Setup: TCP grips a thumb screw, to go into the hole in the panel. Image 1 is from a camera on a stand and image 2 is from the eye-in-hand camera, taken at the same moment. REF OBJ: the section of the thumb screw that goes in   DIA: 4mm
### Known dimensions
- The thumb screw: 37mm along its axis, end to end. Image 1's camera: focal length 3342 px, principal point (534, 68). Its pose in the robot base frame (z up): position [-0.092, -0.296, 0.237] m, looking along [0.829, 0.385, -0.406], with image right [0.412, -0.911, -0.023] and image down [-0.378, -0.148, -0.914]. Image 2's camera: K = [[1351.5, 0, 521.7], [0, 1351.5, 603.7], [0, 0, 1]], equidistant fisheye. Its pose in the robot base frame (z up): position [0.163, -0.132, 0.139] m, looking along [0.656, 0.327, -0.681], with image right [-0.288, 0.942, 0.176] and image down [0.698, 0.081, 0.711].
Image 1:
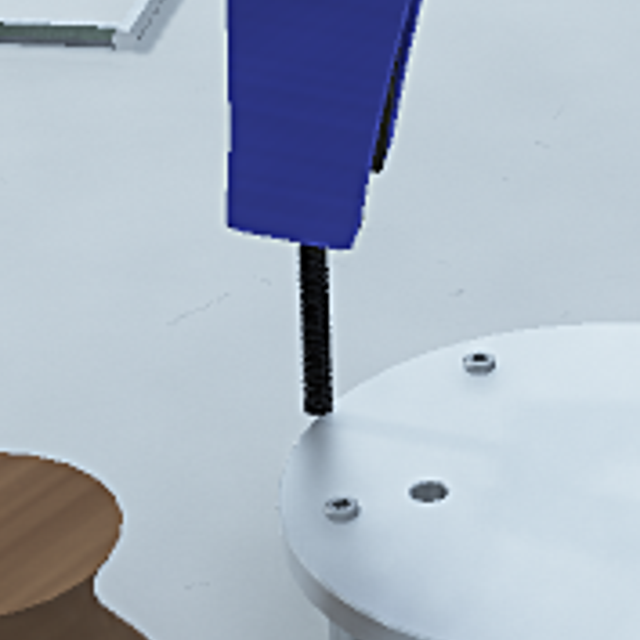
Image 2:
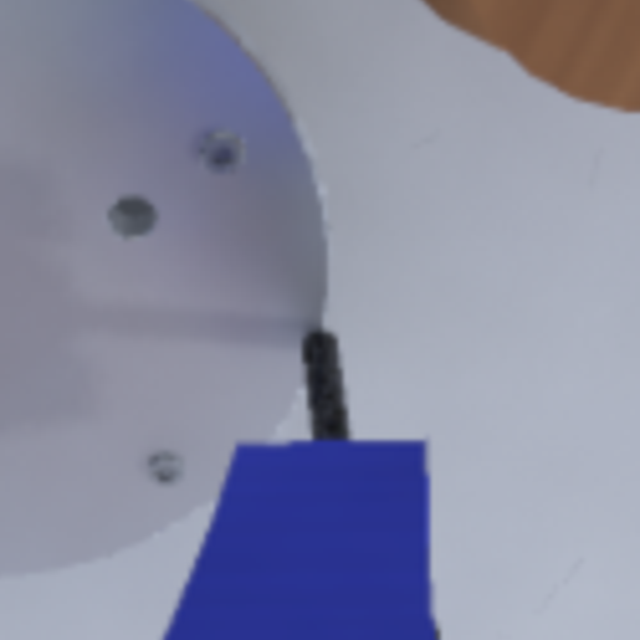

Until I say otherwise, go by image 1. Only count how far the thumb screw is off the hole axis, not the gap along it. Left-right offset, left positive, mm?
14 mm
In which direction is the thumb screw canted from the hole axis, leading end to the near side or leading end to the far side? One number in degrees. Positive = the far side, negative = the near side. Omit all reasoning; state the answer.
-7
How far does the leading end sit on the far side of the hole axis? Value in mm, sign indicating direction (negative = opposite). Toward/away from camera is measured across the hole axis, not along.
20
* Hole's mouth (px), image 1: (428, 491)
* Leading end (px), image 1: (318, 410)
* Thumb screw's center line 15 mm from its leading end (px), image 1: (314, 303)
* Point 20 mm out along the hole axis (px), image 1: (423, 351)
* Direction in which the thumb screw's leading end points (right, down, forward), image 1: [0.02, 0.96, 0.29]
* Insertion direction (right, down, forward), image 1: [0.02, 0.91, 0.41]
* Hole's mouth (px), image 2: (131, 218)
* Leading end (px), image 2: (319, 341)
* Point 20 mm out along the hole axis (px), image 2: (119, 329)
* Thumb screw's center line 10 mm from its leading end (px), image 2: (327, 406)
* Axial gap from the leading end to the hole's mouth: 1 mm
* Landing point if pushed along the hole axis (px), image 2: (318, 337)
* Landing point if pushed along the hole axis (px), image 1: (319, 416)
